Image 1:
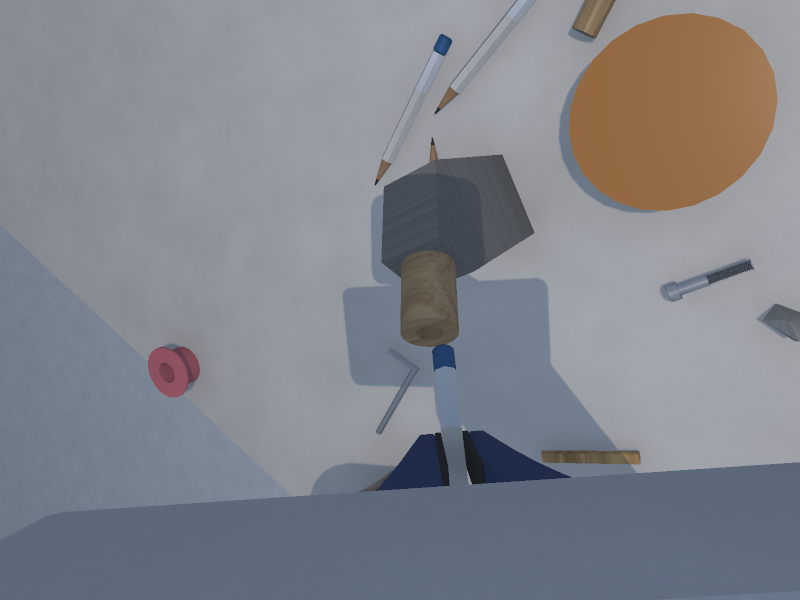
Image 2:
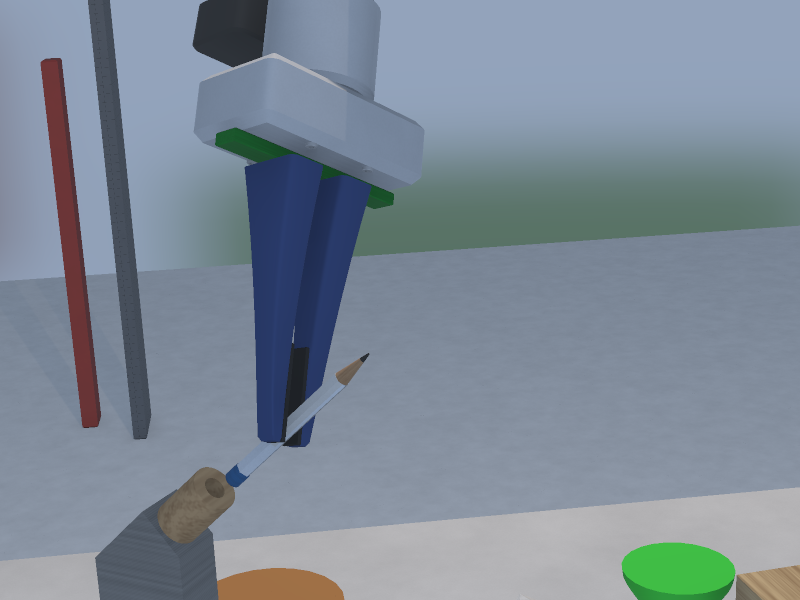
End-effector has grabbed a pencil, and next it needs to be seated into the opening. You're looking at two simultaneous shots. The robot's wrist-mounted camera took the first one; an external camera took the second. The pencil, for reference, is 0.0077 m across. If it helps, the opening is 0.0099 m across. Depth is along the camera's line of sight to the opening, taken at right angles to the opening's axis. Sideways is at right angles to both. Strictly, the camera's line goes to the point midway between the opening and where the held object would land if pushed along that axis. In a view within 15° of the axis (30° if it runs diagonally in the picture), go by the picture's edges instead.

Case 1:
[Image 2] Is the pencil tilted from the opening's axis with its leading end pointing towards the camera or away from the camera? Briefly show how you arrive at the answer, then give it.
If it were straight, the pencil would be seen about 49° from end-on
It's seen about 53° from end-on
Its rear end leans 53 - 49 = 4° away from the camera, so its leading end points towards the camera
Answer: towards

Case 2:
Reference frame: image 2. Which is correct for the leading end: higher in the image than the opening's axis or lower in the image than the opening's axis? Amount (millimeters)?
lower, 2.7 mm

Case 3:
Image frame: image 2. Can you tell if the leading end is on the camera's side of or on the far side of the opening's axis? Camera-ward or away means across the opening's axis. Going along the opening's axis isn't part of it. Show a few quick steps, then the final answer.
Image 2: leading end at (231, 481), opening at (214, 487)
Image 1: leading end at (442, 348), opening at (429, 333)
Let g be the gap along the axis, d the offset away from image 2's camera, and s the offset downward in image 2
s ≈ 2.7 mm
In image 2 it looks 7.0 mm out along the axis: 0.75 g + 0.66 d = 7.0
In image 1 it looks 5.4 mm out along the axis: 0.87 g - 0.31 d + 0.38 s = 5.4
Solving: g = 6.3 mm, d = 3.5 mm
Answer: far side
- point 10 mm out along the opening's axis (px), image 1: (430, 358)
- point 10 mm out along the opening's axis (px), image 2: (227, 475)
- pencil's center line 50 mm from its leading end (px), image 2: (303, 413)
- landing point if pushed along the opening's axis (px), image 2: (223, 488)
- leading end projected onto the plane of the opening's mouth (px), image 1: (442, 332)
